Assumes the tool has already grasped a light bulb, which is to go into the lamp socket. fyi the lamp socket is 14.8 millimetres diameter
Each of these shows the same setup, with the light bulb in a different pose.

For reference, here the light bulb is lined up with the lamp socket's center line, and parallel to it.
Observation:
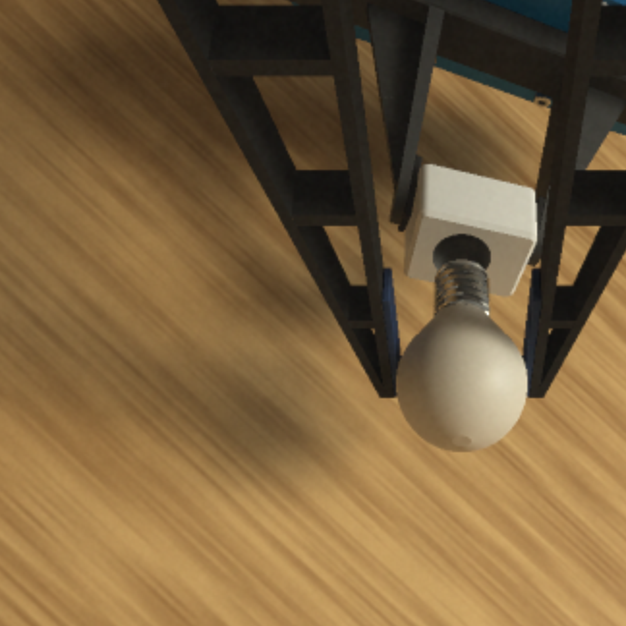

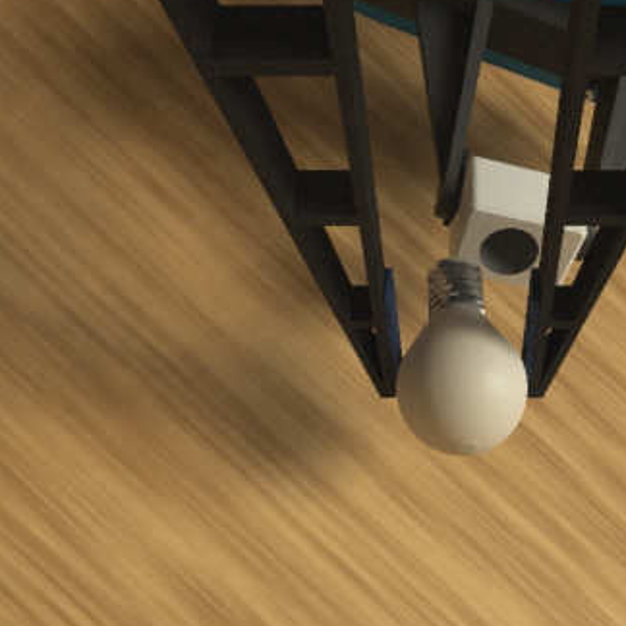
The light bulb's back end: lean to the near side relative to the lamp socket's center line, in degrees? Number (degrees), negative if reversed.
-5.4
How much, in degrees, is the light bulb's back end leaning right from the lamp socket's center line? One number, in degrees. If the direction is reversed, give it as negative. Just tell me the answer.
+3.1
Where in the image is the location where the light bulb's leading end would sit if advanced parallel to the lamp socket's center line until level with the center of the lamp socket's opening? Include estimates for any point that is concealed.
[454, 253]

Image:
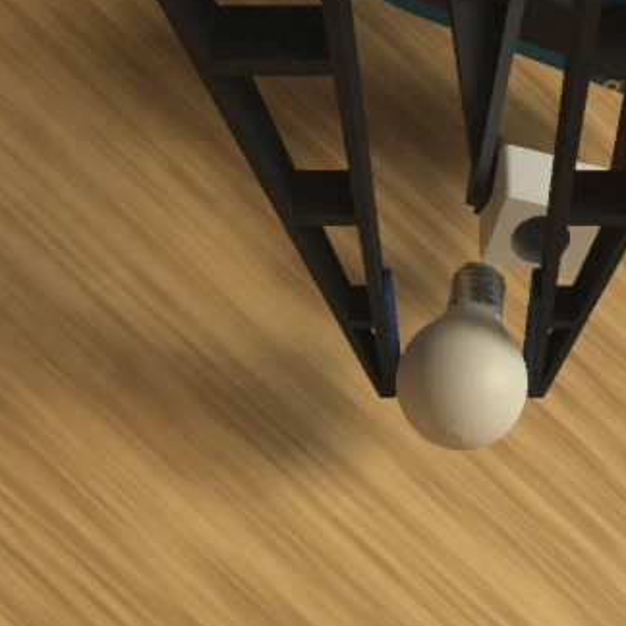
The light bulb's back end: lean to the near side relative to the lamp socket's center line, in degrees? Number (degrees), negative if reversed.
+2.5
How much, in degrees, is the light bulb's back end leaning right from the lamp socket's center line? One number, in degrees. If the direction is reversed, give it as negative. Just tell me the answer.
-7.7
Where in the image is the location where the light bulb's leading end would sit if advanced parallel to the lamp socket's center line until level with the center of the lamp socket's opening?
[479, 252]

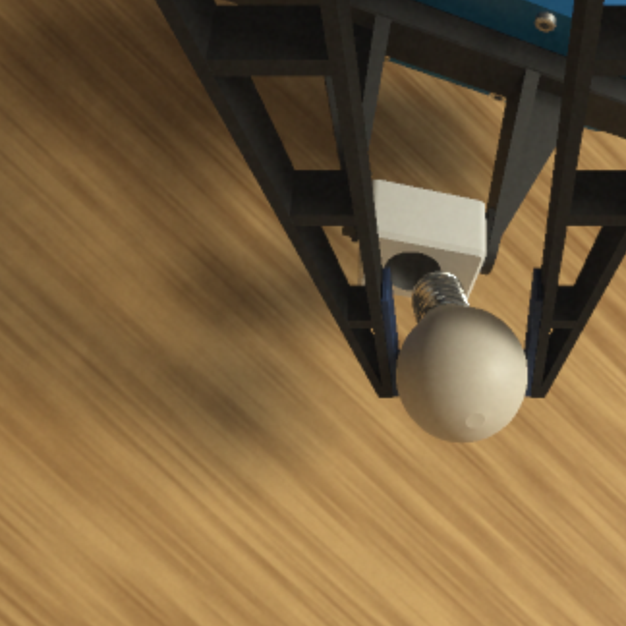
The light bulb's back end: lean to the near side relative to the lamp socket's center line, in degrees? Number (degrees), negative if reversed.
+18.7
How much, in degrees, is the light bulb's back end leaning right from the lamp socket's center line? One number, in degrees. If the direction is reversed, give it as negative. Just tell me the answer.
+10.4
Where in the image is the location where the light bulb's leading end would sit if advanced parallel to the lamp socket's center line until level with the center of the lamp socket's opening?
[437, 273]

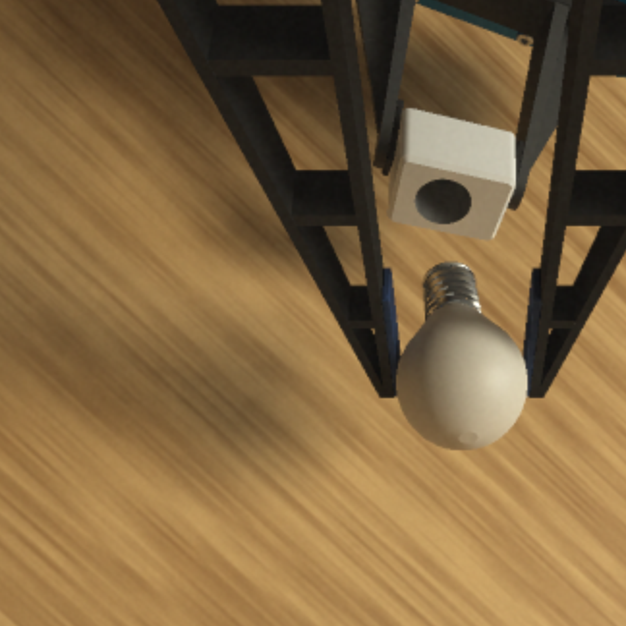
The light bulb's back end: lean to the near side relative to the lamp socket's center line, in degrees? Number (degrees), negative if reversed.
+6.7
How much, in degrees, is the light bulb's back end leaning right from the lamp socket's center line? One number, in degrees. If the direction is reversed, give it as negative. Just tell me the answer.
+5.5
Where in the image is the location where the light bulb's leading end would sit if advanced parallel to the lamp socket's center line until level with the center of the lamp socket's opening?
[449, 200]
